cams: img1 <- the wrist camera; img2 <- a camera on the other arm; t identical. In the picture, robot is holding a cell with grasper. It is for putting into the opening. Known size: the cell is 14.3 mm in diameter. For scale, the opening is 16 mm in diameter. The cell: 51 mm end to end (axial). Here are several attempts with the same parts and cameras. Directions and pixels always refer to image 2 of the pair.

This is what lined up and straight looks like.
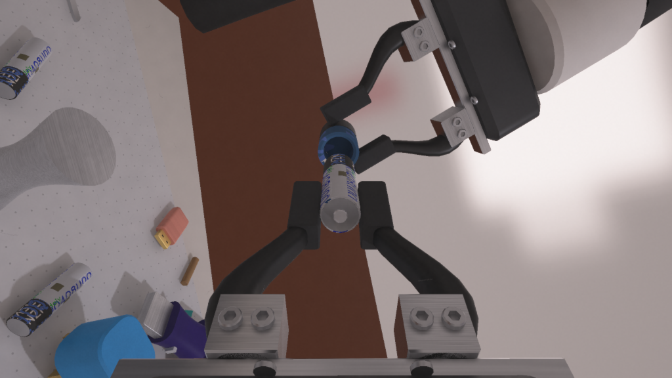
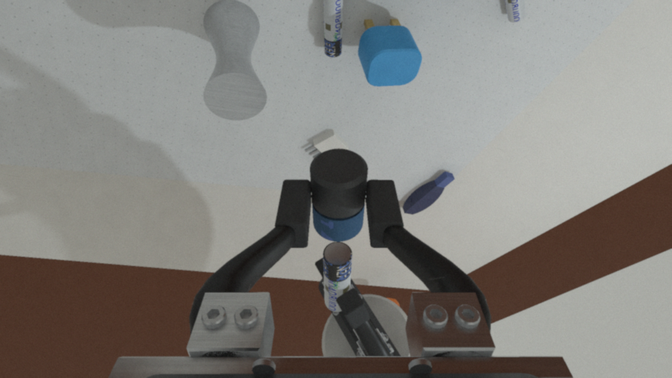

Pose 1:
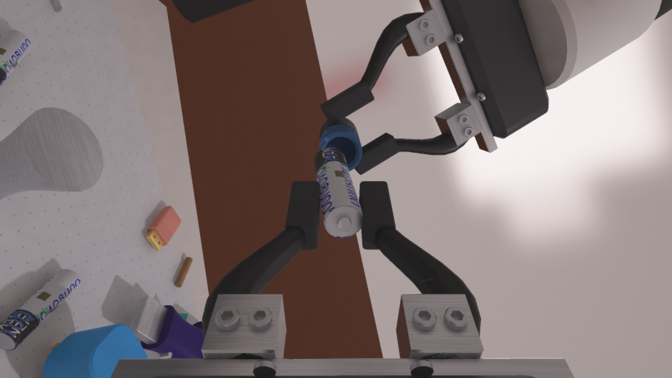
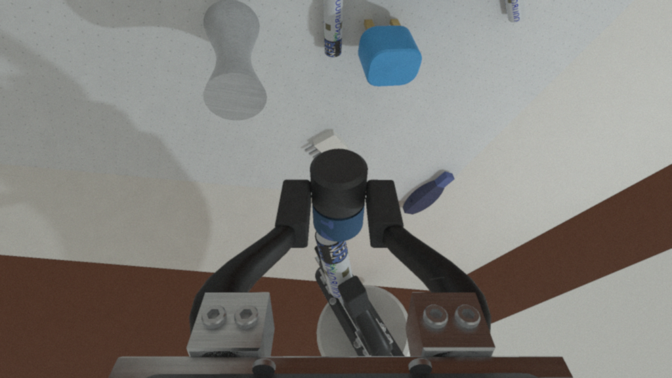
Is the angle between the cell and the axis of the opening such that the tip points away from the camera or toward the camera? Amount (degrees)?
away, 2 degrees
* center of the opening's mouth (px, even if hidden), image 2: [338, 220]
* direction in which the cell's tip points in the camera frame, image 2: [-0.12, -0.69, -0.71]

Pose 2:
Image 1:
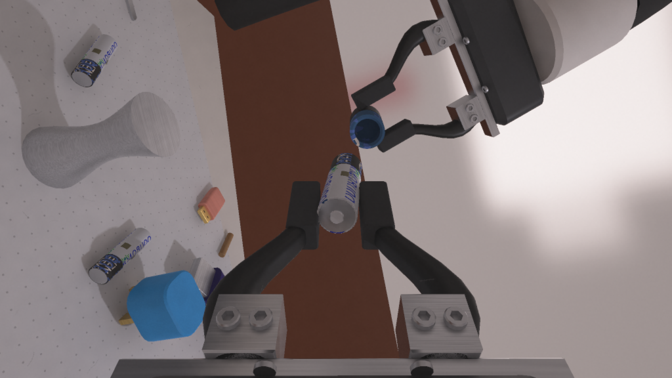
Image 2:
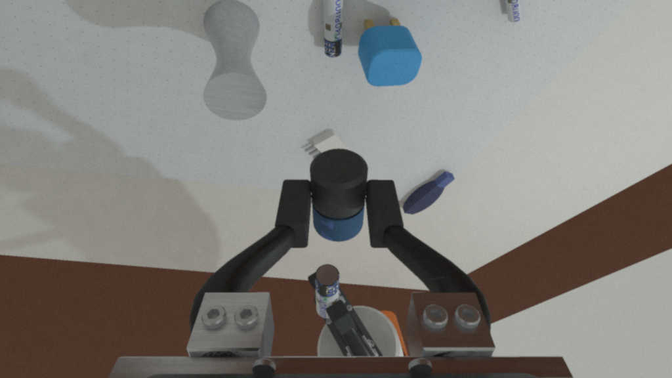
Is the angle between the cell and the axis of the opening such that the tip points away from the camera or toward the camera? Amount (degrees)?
toward, 3 degrees
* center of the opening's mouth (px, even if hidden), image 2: [338, 220]
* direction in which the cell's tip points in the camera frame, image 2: [0.03, -0.63, -0.77]

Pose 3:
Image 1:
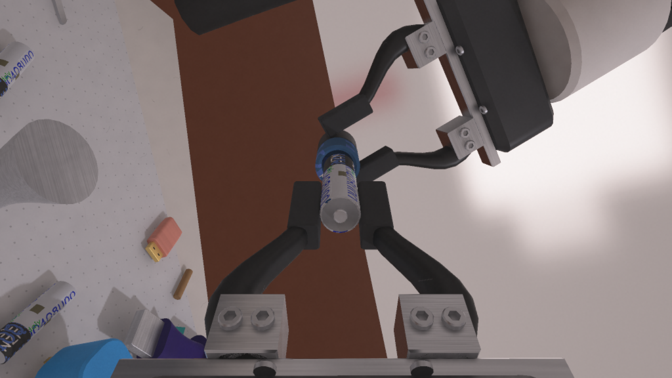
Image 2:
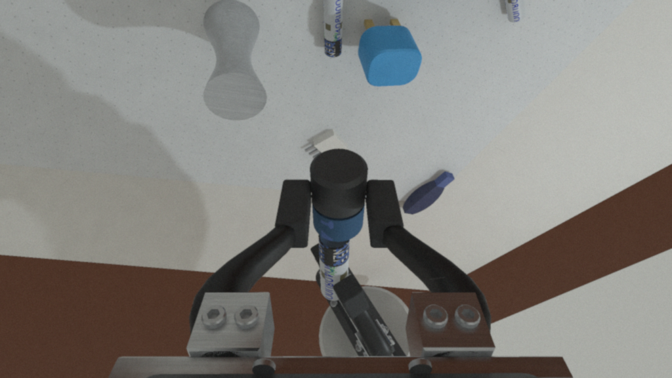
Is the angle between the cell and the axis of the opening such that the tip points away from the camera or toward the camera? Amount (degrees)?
0 degrees
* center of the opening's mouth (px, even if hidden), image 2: [338, 220]
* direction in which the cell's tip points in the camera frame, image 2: [0.01, -0.68, -0.74]

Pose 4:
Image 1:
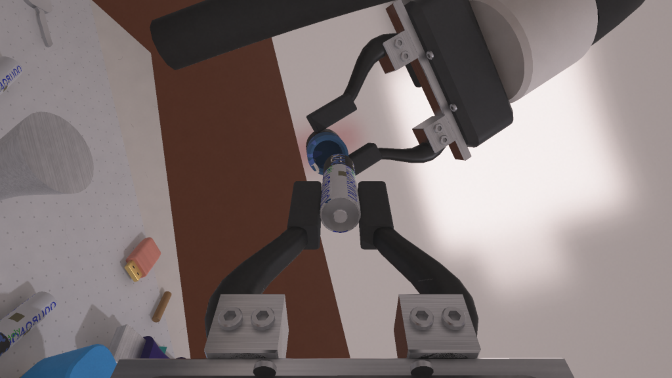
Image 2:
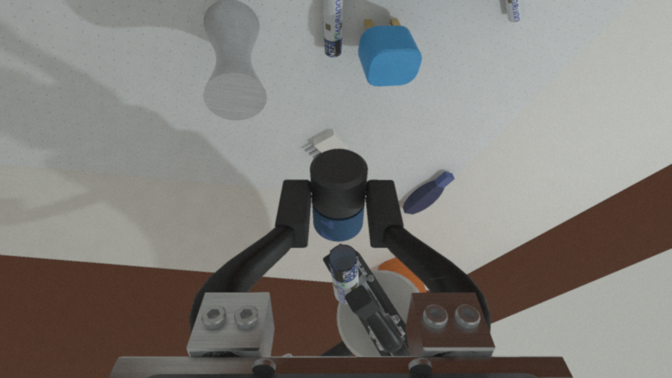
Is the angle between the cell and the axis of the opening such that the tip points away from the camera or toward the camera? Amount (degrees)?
toward, 8 degrees
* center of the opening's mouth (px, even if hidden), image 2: [338, 220]
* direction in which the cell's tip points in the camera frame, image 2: [-0.05, -0.56, -0.82]

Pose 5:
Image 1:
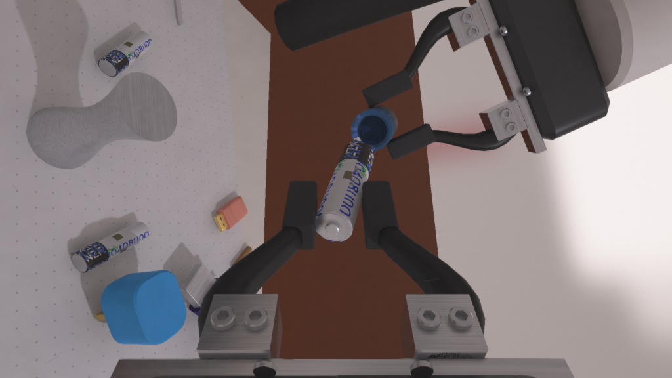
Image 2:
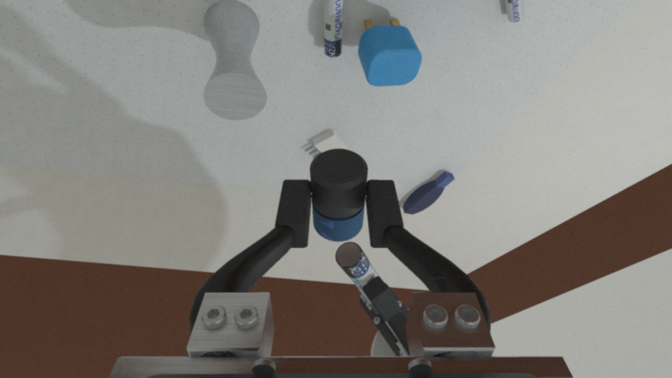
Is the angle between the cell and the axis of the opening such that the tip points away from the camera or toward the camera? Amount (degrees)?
toward, 10 degrees
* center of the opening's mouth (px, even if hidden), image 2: [338, 220]
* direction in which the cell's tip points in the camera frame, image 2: [-0.30, -0.52, -0.80]
